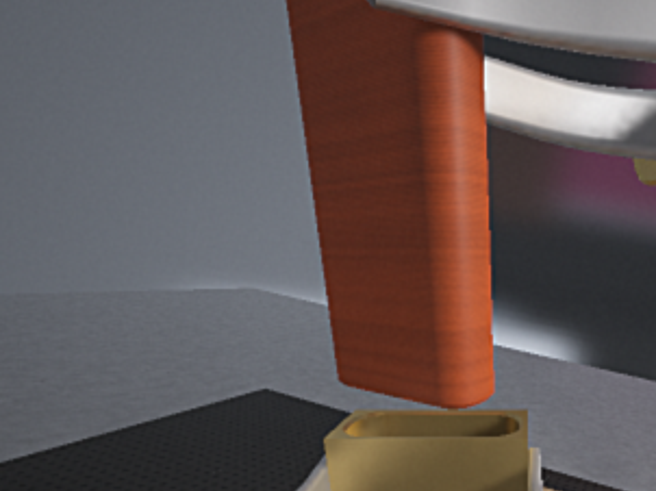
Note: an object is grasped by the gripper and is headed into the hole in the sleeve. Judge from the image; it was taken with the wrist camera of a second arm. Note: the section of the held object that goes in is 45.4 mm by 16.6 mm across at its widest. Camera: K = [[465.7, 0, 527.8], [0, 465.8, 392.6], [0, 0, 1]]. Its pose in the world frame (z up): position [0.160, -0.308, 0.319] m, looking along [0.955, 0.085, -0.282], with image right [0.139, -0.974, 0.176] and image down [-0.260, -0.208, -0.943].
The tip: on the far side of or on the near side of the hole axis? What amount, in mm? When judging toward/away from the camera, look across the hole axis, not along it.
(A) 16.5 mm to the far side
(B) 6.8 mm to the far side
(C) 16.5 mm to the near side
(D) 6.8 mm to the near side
D
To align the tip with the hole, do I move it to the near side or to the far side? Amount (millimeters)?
6.8 mm to the far side
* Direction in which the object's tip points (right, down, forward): [0.01, 0.95, 0.31]
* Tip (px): (412, 389)
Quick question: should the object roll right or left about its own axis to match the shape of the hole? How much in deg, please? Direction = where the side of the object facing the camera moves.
32 degrees right
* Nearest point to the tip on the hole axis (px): (431, 381)
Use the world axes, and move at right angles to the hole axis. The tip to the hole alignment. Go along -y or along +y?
-y
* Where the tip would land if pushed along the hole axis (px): (416, 433)
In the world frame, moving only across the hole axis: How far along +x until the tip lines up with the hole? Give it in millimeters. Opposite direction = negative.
8.2
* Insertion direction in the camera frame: [0.00, 0.96, 0.29]
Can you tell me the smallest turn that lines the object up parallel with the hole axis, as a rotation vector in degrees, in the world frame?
[0, 1, 0]
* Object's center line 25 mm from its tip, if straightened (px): (405, 288)
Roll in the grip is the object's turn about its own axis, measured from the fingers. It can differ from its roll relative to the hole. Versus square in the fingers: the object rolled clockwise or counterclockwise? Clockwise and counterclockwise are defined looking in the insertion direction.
Counterclockwise
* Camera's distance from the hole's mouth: 13.2 cm
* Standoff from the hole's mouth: 12.1 mm
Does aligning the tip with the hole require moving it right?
Yes
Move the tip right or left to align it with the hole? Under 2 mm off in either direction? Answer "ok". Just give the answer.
Right
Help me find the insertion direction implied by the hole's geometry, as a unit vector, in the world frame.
[0.03, -0.17, -0.98]
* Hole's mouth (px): (434, 423)
